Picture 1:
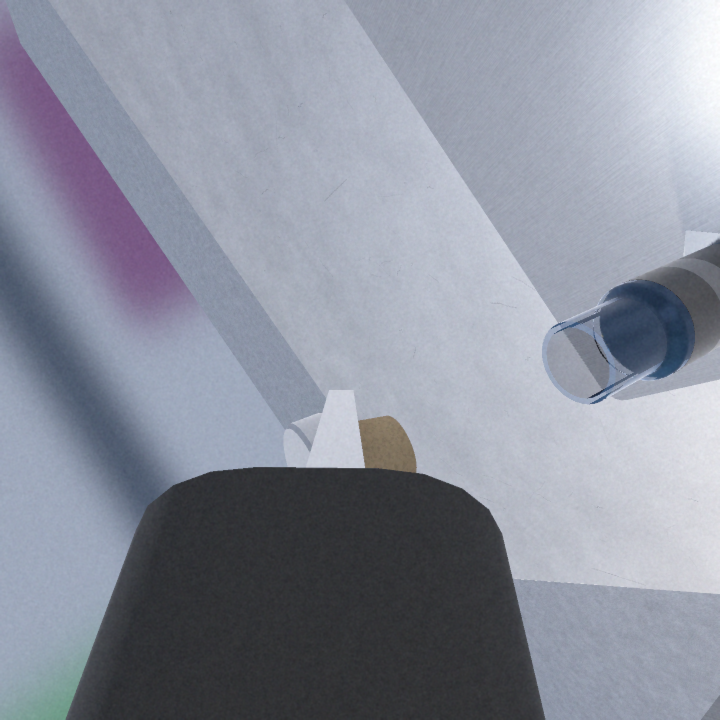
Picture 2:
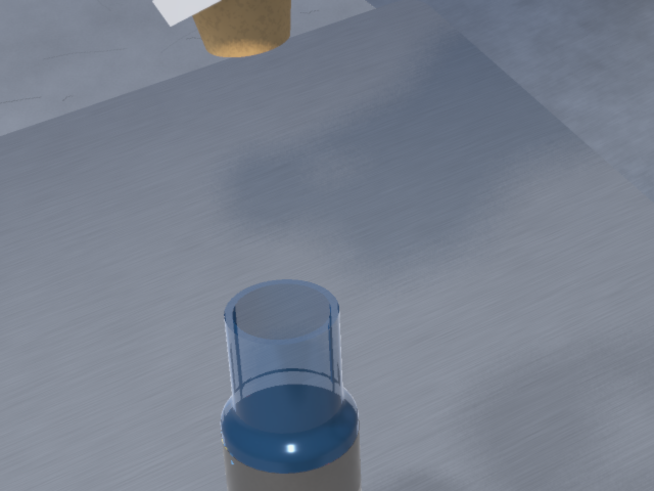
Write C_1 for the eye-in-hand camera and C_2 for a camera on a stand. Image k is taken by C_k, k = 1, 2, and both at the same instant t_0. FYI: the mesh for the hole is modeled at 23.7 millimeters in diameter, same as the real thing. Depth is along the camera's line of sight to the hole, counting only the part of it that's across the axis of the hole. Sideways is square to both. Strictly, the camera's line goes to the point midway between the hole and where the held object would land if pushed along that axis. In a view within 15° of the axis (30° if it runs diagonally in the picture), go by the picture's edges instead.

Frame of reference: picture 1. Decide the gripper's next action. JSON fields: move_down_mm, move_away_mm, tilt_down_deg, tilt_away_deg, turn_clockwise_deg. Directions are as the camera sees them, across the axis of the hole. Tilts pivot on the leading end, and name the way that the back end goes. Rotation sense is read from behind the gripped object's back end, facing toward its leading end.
{"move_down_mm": 1.2, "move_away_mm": -2.7, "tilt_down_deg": 3, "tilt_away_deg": -5, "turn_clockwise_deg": 0}
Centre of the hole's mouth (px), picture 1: [576, 363]
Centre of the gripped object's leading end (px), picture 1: [397, 447]
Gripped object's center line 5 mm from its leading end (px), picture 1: [381, 454]
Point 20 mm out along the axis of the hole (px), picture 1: [533, 385]
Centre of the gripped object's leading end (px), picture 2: [248, 40]
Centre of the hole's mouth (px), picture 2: [281, 310]
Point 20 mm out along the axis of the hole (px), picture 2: [276, 239]
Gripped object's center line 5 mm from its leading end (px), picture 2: [243, 17]
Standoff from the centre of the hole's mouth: 69.1 mm
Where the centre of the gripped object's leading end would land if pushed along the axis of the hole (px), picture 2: [269, 311]
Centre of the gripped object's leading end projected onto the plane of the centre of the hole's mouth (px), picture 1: [569, 362]
